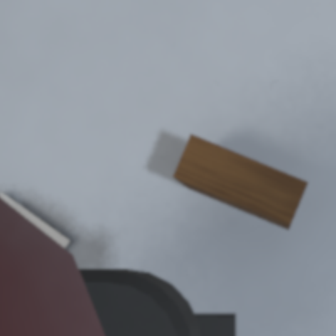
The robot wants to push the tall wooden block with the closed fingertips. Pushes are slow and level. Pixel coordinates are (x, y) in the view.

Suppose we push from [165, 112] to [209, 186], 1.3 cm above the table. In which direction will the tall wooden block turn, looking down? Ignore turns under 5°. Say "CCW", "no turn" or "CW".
CCW

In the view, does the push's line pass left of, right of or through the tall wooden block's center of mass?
Left of it

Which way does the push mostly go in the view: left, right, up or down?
down
